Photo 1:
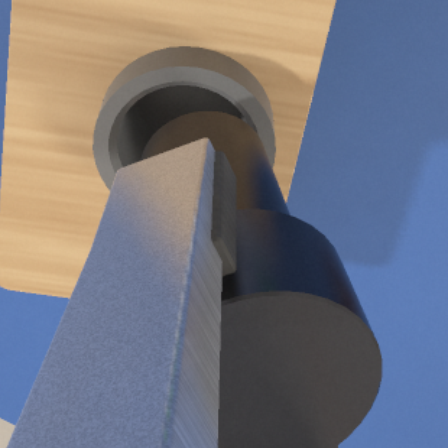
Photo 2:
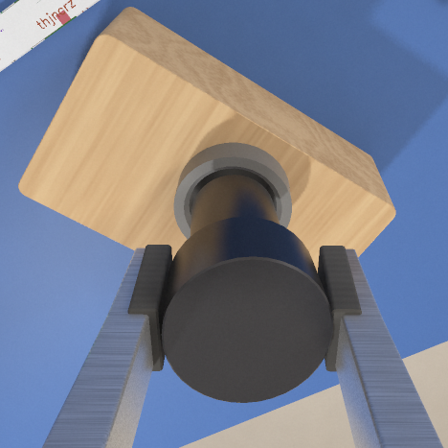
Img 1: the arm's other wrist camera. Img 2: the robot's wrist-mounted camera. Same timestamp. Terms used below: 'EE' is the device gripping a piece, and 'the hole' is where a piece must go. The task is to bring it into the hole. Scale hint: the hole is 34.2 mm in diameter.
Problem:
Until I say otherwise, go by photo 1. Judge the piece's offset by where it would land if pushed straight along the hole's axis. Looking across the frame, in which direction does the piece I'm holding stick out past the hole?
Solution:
To the right.
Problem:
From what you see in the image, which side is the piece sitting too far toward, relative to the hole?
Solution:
The right
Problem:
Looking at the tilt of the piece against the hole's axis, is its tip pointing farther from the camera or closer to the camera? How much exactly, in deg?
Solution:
0 deg
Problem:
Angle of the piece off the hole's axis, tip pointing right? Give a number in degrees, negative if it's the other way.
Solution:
-9
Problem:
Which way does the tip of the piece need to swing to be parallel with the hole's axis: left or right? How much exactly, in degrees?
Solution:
right, 9 deg
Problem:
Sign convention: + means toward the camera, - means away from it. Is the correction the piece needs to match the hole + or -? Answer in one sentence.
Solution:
The correction is -.
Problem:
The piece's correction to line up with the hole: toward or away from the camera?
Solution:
Away
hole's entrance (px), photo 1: (184, 150)
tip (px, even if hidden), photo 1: (202, 163)
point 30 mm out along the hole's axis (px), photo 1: (177, 217)
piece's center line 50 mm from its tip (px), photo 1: (236, 300)
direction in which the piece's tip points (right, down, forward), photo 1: [-0.17, -0.47, 0.87]
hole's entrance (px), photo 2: (232, 209)
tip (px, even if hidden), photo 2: (232, 211)
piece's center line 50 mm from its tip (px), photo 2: (242, 283)
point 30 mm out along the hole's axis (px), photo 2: (230, 257)
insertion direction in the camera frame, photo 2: [-0.01, -0.46, 0.89]
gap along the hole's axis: 9.4 mm
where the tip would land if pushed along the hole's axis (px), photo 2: (233, 198)
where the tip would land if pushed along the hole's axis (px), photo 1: (203, 143)
